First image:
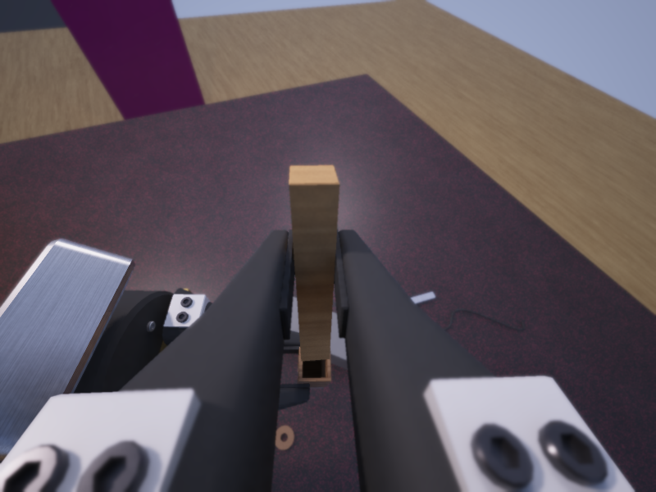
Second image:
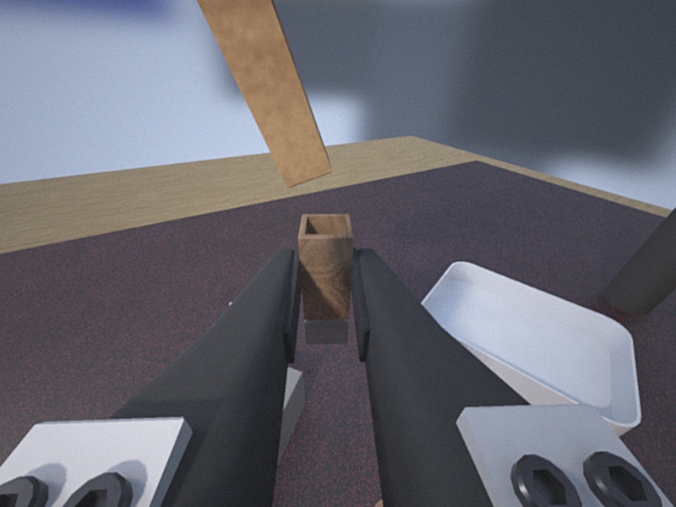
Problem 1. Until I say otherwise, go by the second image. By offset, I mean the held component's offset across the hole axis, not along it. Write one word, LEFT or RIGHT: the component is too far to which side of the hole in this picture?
LEFT
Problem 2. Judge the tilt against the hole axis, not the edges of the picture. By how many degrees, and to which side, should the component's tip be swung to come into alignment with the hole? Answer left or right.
20 degrees, left
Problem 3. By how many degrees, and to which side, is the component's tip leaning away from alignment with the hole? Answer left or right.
20 degrees, right
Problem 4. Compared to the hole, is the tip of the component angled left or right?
Right.
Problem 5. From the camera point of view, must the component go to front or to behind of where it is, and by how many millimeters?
To behind, 1.4 mm
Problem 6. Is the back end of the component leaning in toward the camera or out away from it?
toward
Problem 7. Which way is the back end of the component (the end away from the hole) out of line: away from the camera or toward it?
Toward it
